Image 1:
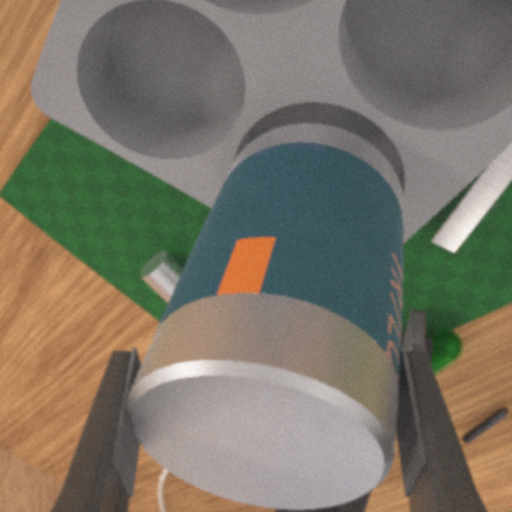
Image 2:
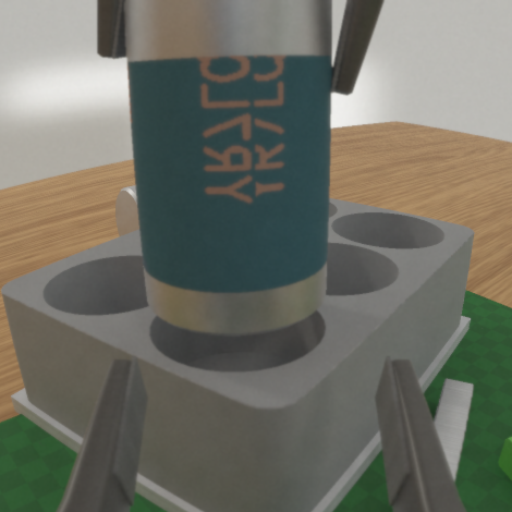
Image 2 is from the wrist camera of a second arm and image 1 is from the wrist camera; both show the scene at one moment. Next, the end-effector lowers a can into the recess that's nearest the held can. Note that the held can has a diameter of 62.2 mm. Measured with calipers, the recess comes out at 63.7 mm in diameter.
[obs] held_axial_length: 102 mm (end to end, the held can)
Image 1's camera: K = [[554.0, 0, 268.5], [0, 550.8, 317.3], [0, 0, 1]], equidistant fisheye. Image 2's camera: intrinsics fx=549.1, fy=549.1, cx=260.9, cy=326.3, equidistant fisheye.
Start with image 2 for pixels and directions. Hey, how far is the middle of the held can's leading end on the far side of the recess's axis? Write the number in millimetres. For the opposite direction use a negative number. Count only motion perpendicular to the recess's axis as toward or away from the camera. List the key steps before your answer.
Image 2: leading end at (236, 295), recess at (237, 324)
Image 1: leading end at (314, 199), recess at (318, 180)
Let g be the gap along the axis, d the offset away from image 2's camera, and s the offset to the right in image 2
s ≈ 0.0 mm
In image 2 it looks 10.1 mm out along the axis: 0.88 g + 0.47 d = 10.1
In image 1 it looks 6.9 mm out along the axis: 0.54 g - 0.82 d - 0.21 s = 6.9
Solving: g = 11.8 mm, d = -0.6 mm
Answer: -0.6
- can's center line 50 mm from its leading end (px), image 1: (291, 297)
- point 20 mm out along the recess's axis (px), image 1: (311, 211)
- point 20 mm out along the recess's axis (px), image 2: (235, 272)
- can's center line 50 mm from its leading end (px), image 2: (231, 153)
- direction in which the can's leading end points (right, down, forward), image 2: [0.01, 0.88, 0.48]
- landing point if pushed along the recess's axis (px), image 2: (237, 324)
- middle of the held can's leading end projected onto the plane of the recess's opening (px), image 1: (318, 182)
